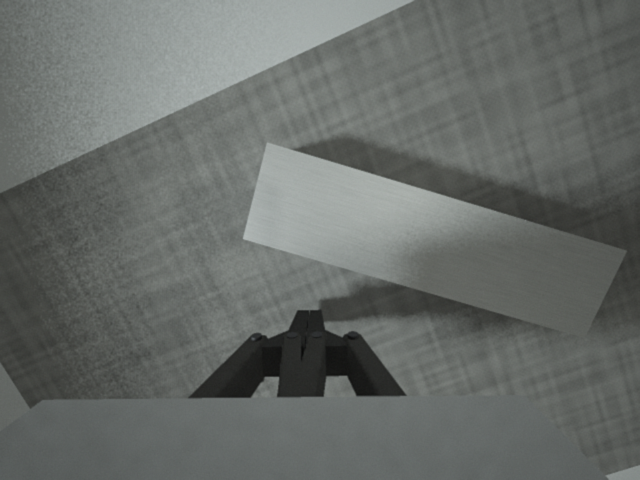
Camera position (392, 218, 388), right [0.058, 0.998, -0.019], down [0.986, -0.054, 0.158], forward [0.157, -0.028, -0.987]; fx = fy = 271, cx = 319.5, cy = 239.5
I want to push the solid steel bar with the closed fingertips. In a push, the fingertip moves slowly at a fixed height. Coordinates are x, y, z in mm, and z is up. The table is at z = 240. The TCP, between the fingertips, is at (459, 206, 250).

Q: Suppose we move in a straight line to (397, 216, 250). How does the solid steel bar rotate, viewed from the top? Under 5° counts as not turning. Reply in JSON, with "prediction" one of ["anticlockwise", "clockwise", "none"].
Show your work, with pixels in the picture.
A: The push goes from (309, 321) to (322, 206).
In the picture, it goes mostly up.
The center of mass is at (421, 239).
The push's line passes left of the center of mass.
Pushing up, left of the center of mass, turns it clockwise.
Answer: {"prediction": "clockwise"}
